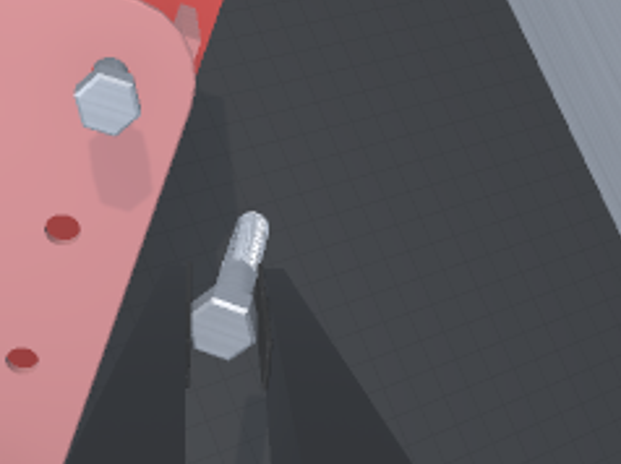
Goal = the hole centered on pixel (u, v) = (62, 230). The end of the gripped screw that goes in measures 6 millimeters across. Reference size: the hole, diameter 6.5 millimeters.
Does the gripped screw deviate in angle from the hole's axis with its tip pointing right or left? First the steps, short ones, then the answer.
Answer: Tip at [253, 226]
30 mm back along its center line: [226, 311]
If it were straight, that would be at [271, 321]
The difference has a component of 44.7 px left
At about 6.65 px/mm, that's 44.7 / 6.65 = 6.7 mm
Its tail end leans asin(6.7 / 30) = 13° that way, so its tip points right
=> Right
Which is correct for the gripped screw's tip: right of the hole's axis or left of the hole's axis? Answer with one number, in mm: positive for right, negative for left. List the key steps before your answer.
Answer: Tip at [253, 226], hole at [62, 230]
Gap along the axis ≈ 9.3 mm
Pushed straight in, it lands at [248, 202]
Its miss has a component of 186.2 px right
Scale that way ≈ 5.46 px/mm
Offset = 186.2 / 5.46 = 34.1 mm
=> 34.1
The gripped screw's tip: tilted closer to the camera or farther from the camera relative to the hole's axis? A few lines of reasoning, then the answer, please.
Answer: If it were straight, the gripped screw would be seen about 29° from end-on
It's seen about 26° from end-on
Its tail end leans 29 - 26 = 3° closer to the camera, so its tip points farther from the camera
=> Farther
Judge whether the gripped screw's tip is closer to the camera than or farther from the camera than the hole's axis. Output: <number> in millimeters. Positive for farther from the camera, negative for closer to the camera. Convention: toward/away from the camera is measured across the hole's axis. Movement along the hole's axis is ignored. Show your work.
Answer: Tip at [253, 226], hole at [62, 230]
Gap along the axis ≈ 9.3 mm
Pushed straight in, it lands at [248, 202]
Its miss has a component of 25.3 px closer to the camera
Scale that way ≈ 4.82 px/mm
Offset = 25.3 / 4.82 = 5.2 mm
=> -5.2
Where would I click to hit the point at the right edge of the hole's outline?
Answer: [80, 229]
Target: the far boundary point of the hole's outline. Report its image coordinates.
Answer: [63, 245]
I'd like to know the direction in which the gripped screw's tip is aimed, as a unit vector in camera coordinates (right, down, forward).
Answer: [0.14, -0.48, 0.87]
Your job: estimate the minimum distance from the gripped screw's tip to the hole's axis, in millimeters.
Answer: 34.5 mm
